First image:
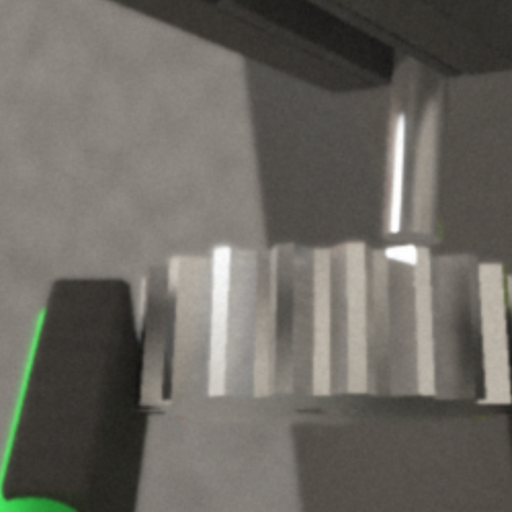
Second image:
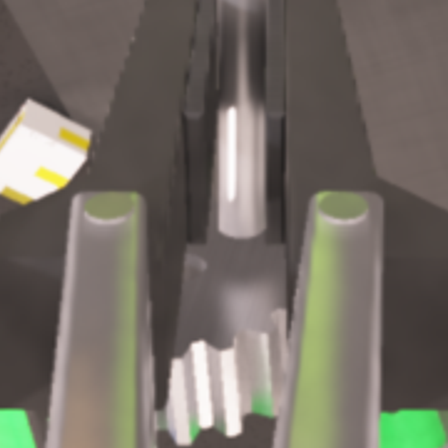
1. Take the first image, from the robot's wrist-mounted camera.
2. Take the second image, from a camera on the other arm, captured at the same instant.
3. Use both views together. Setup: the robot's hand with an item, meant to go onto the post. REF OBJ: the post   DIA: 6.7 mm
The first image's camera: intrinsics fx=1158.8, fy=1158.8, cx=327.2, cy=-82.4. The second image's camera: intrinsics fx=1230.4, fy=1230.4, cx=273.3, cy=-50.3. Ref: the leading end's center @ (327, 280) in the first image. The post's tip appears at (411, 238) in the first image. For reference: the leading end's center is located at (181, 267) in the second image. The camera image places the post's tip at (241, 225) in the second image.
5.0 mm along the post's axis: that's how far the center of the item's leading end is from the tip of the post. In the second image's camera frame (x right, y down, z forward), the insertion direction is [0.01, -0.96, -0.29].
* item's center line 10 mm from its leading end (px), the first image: (327, 377)
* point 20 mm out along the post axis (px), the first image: (400, 435)
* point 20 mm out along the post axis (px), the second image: (241, 346)
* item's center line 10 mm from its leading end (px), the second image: (187, 326)
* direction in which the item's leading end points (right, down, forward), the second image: [-0.06, -0.94, -0.34]
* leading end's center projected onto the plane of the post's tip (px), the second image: (180, 236)
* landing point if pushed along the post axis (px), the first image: (331, 235)

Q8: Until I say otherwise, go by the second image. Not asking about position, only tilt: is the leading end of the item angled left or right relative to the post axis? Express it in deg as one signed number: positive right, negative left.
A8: -4

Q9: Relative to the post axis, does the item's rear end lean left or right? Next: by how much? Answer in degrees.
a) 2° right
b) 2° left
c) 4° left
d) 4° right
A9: d

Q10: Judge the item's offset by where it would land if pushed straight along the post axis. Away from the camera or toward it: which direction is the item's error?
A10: Toward the camera.

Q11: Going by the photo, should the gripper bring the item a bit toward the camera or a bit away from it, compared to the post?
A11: A bit away from the camera, 2.7 mm.

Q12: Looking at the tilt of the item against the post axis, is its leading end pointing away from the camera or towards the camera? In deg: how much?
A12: 3° towards
